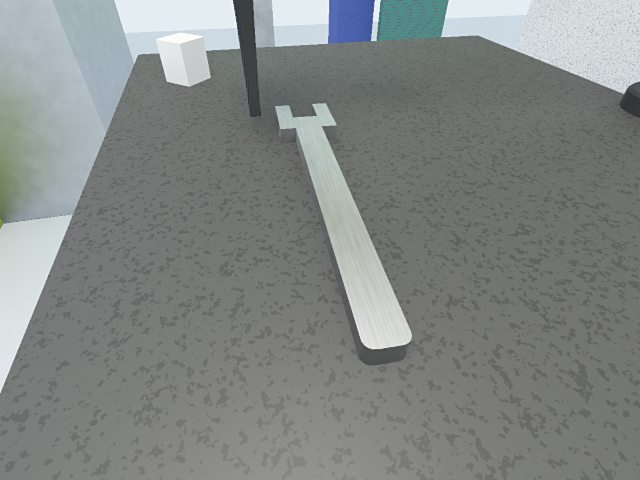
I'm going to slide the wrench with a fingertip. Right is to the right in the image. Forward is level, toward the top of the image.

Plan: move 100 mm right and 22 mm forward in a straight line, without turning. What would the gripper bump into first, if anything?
The wrench
